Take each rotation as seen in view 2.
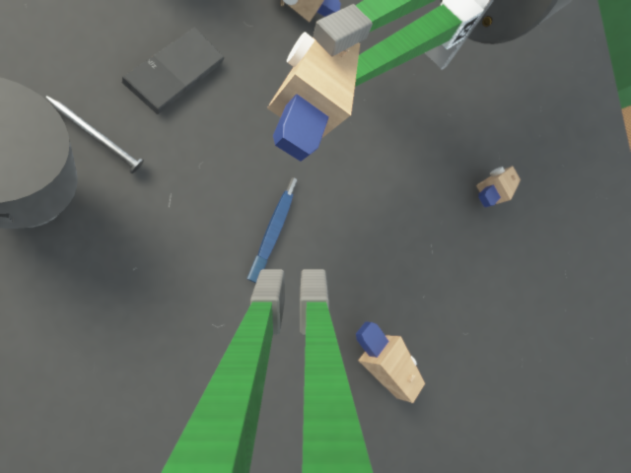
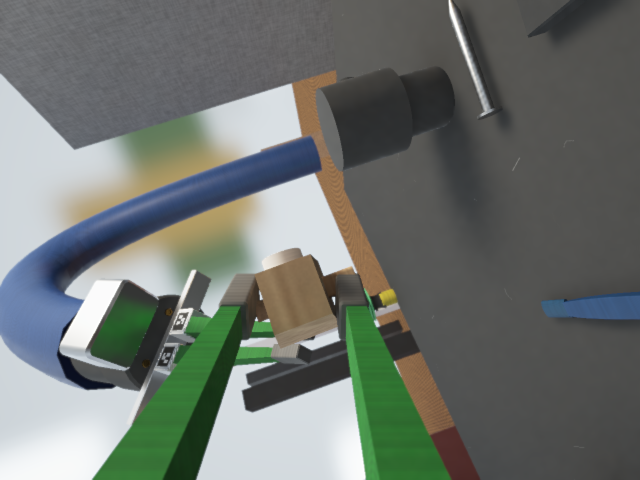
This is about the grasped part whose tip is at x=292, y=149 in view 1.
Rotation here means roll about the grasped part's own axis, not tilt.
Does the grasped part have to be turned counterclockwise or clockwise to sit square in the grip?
Clockwise
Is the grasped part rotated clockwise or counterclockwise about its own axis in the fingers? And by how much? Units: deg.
Counterclockwise, 20 degrees
